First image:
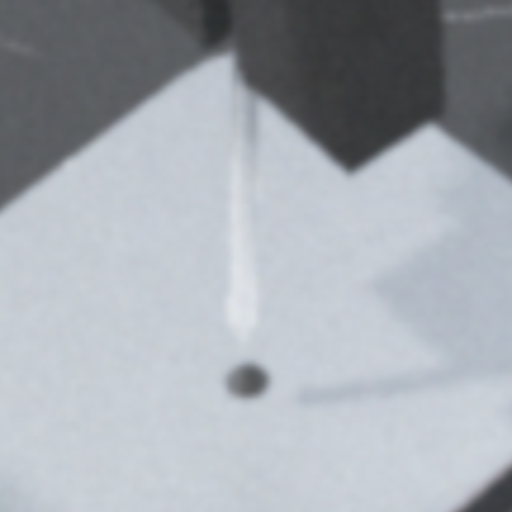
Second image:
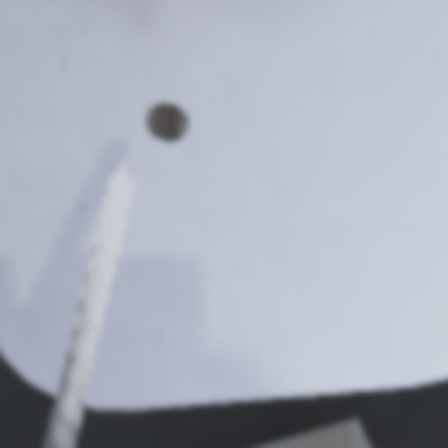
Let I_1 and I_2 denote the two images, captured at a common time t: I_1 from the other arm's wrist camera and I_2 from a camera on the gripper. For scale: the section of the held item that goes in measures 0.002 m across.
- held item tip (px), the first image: [242, 342]
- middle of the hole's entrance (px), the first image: [247, 381]
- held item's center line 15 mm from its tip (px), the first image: [244, 225]
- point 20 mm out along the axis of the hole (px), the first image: [234, 230]
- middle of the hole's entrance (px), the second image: [167, 122]
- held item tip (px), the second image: [127, 162]
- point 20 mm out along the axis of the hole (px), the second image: [142, 259]
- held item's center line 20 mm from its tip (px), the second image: [88, 322]
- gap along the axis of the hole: 9 mm
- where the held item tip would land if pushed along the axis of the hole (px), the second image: [138, 105]
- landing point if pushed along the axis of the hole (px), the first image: [248, 407]

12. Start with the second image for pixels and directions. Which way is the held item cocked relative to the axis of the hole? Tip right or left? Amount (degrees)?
right, 1°

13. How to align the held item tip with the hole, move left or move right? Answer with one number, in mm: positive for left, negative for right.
-3

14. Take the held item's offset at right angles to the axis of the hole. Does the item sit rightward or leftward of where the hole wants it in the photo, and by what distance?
Leftward, 3 mm

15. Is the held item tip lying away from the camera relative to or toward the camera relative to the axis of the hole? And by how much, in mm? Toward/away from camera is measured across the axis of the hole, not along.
toward, 1 mm

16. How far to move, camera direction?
1 mm away from the camera.

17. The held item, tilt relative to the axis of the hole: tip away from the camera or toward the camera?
toward

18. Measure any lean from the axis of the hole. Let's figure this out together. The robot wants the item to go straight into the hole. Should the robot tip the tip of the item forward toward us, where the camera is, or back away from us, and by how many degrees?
Back away from us, 3 degrees.
